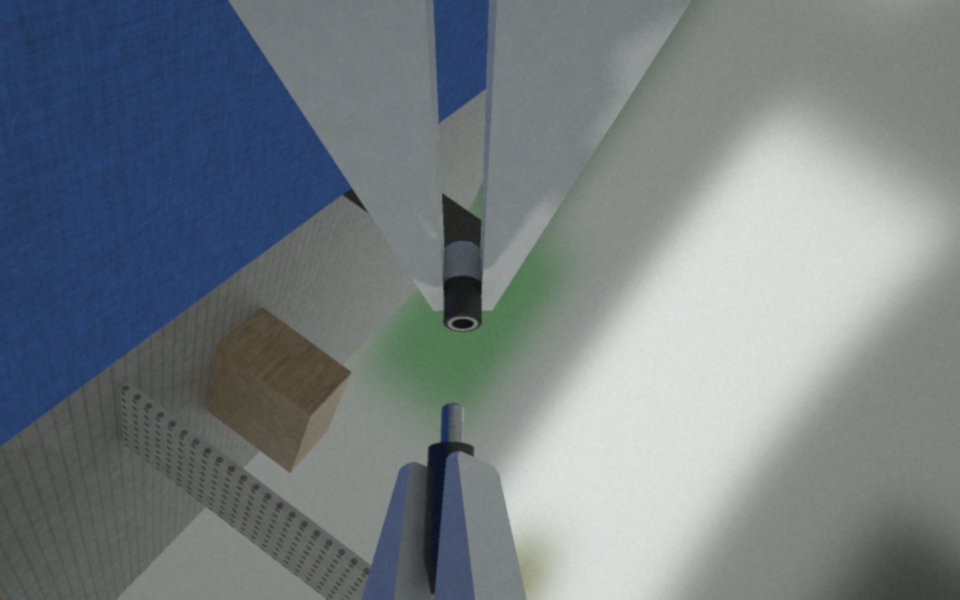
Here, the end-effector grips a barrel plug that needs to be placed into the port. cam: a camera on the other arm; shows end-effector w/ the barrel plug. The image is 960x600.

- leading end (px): (452, 405)
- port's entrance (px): (462, 323)
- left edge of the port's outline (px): (451, 323)
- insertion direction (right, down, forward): [-0.02, -0.87, 0.50]
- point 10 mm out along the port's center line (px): (462, 357)
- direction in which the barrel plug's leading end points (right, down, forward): [0.00, -0.87, 0.50]
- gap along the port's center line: 23.7 mm
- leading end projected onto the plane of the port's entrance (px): (452, 321)
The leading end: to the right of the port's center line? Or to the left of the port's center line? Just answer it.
left
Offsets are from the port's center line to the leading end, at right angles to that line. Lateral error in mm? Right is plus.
-2.7 mm
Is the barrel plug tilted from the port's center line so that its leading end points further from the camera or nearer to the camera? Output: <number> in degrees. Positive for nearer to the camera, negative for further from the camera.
0
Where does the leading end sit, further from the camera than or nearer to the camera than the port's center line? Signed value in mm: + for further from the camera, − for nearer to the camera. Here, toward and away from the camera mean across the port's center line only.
-1.4
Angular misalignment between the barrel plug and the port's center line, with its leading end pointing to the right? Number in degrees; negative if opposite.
1
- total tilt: 1 deg
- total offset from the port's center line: 3.0 mm
